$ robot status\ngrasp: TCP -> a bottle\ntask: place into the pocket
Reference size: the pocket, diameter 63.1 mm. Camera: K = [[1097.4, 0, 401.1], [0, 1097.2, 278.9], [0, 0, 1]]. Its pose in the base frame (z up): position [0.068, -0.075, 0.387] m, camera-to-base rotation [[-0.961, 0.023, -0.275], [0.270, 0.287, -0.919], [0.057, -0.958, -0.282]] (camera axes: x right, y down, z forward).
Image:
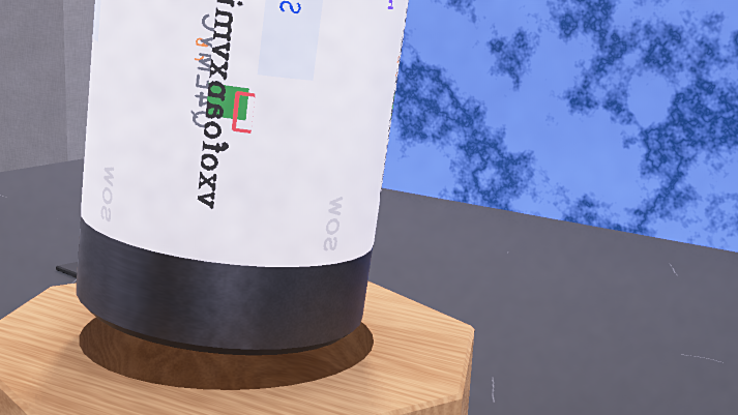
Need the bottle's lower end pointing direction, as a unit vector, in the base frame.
[0.09, -0.02, -1.00]

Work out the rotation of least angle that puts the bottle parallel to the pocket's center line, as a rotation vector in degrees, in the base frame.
[1, 5, 0]

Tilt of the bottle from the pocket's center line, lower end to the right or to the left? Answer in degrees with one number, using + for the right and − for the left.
-5

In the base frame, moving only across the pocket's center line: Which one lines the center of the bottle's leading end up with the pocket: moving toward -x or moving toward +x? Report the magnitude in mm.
-x, 1.6 mm
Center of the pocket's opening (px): (229, 334)
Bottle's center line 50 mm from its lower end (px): (246, 75)
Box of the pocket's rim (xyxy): [80, 291, 372, 390]
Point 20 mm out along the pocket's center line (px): (230, 246)
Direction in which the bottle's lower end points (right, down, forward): [-0.15, 0.95, 0.27]
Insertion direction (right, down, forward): [-0.06, 0.96, 0.28]
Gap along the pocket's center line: 6.2 mm
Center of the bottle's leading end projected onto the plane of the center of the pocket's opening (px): (221, 333)
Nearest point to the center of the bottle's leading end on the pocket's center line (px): (229, 307)
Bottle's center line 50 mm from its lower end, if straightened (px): (224, 73)
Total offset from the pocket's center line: 1.8 mm
